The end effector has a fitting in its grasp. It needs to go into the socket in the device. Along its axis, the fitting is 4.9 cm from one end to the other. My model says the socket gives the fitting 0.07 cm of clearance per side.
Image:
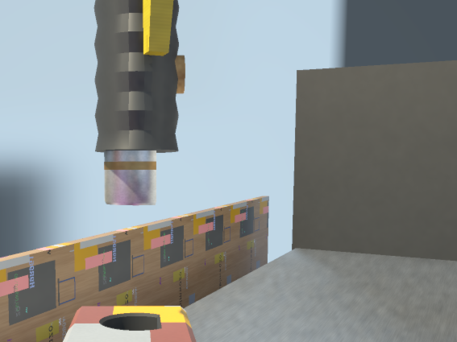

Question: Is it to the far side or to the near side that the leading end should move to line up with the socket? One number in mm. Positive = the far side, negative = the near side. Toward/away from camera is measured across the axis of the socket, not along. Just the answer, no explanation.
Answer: 0.1
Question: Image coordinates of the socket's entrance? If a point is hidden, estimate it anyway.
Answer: (136, 321)
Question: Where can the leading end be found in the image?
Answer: (136, 203)
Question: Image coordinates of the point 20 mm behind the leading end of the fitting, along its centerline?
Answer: (136, 119)
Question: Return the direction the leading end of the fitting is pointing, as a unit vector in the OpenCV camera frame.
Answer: [0.00, 1.00, 0.08]
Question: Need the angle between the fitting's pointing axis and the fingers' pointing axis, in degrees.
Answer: 1
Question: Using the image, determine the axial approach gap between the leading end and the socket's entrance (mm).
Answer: 28.5
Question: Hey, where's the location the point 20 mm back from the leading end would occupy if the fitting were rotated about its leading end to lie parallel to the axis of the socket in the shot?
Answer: (136, 119)
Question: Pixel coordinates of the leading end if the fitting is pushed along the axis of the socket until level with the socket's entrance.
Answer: (137, 321)
